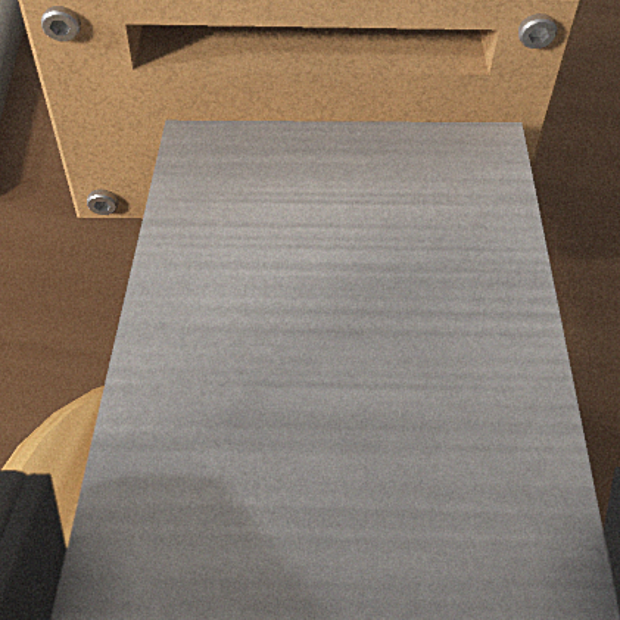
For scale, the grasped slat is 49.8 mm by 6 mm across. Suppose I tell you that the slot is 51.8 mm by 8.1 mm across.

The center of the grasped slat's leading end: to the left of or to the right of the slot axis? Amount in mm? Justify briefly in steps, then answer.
Leading end at [342, 136], slot at [312, 50]
Gap along the axis ≈ 8.5 mm
Pushed straight in, it lands at [340, 97]
Its miss has a component of 27.4 px right
Scale that way ≈ 6.87 px/mm
Offset = 27.4 / 6.87 = 4.0 mm
Final answer: 4.0 mm right
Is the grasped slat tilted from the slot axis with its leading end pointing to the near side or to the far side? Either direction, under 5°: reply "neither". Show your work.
If it were straight, the grasped slat would be seen about 43° from end-on
It's seen about 43° from end-on
Its tail end leans 43 - 43 = 0°
Final answer: neither
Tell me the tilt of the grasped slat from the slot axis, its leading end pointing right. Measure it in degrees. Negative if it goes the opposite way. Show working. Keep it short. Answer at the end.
Leading end at [342, 136]
50 mm back along its center line: [336, 472]
If it were straight, that would be at [354, 473]
The difference has a component of 18.4 px left
At about 9.82 px/mm, that's 18.4 / 9.82 = 1.9 mm
Its tail end leans asin(1.9 / 50) = 2° that way, so its leading end points right
Final answer: 2
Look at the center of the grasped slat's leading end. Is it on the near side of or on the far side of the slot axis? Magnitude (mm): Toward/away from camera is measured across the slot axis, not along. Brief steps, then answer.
Leading end at [342, 136], slot at [312, 50]
Gap along the axis ≈ 8.5 mm
Pushed straight in, it lands at [340, 97]
Its miss has a component of 47.5 px to the far side
Scale that way ≈ 5.35 px/mm
Offset = 47.5 / 5.35 = 8.9 mm
Final answer: 8.9 mm to the far side
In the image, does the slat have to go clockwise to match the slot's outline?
Yes.
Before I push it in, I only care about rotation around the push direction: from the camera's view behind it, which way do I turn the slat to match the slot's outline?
Clockwise
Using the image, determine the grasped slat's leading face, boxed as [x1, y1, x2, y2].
[165, 119, 521, 152]
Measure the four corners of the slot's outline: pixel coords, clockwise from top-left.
[125, 24], [499, 29], [489, 75], [132, 69]
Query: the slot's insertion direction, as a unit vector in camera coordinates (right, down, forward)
[0.00, -0.72, 0.69]
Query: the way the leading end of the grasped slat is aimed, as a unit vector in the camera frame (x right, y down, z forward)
[0.04, -0.72, 0.69]
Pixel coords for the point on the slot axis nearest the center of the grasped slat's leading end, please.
[312, 89]
